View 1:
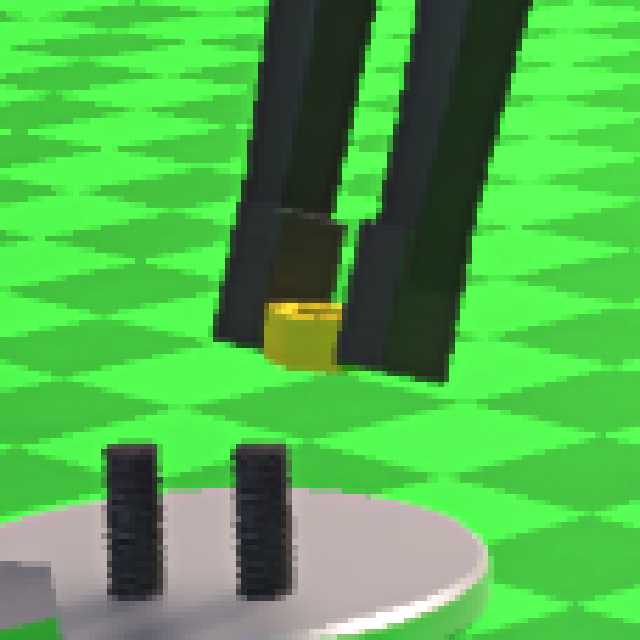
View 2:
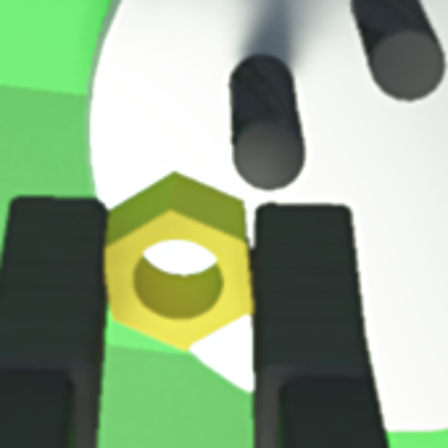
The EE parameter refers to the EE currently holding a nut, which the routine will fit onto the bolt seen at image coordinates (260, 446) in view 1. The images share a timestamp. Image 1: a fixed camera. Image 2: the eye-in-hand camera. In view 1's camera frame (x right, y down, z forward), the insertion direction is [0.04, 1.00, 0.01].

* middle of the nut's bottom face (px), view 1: (318, 364)
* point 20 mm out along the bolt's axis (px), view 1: (253, 293)
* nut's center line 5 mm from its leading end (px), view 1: (321, 325)
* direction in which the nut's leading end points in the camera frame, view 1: [-0.08, 0.99, -0.07]
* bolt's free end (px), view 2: (269, 157)
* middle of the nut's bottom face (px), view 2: (181, 234)
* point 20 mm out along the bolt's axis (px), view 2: (280, 258)
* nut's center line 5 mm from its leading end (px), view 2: (179, 268)
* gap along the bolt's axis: 1.12 cm
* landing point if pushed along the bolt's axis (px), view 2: (183, 180)
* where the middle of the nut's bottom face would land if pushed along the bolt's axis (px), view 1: (322, 451)
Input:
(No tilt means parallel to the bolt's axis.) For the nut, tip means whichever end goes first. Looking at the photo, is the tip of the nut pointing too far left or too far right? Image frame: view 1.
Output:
It's pointing too far left.
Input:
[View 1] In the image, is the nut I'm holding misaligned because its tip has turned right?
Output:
No
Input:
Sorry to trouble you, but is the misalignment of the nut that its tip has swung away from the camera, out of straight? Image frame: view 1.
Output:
No
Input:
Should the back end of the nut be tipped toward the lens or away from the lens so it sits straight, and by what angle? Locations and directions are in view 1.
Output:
Toward the lens, 4°
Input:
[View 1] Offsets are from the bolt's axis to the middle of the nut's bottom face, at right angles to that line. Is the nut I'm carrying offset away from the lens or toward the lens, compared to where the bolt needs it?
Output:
It's offset toward the lens.
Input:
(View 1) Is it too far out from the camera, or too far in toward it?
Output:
Too far in toward the camera, 4.4 mm.
